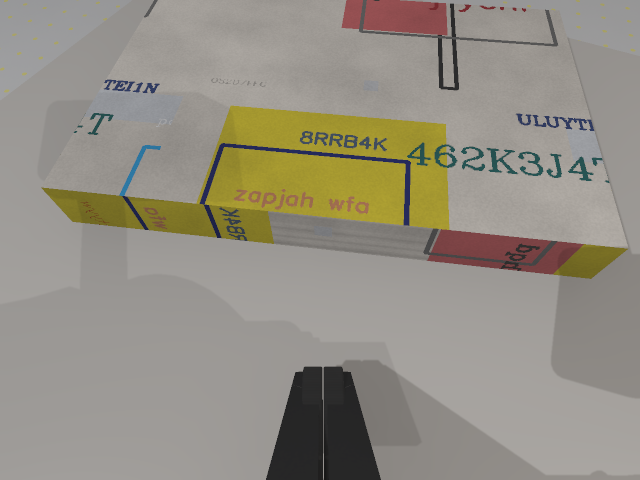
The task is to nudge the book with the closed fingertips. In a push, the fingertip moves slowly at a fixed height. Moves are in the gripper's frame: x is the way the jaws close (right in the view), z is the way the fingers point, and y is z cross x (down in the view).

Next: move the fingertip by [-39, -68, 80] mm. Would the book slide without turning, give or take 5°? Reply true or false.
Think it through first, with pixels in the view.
The push goes from [323, 376] to [225, 110].
In the view, it goes mostly up.
The center of mass is at [339, 105]. Projected to the push's height, it's at [339, 97].
The push's line passes left of the center of mass.
Pushing up, left of the center of mass, turns it clockwise.
Answer: false

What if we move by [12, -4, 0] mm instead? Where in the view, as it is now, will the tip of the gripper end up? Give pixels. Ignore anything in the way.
[365, 365]

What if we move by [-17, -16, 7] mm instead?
[260, 311]
